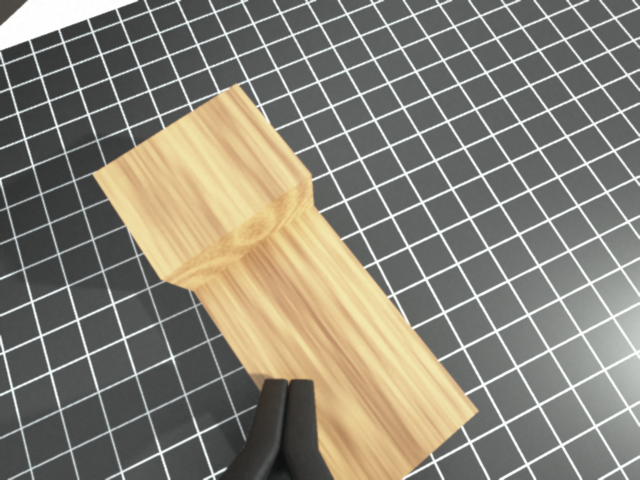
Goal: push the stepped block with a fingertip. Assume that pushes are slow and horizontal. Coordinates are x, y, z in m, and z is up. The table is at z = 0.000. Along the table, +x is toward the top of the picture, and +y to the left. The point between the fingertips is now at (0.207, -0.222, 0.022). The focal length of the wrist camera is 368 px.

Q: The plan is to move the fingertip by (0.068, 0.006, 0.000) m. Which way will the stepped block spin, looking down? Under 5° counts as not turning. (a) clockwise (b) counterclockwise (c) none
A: c
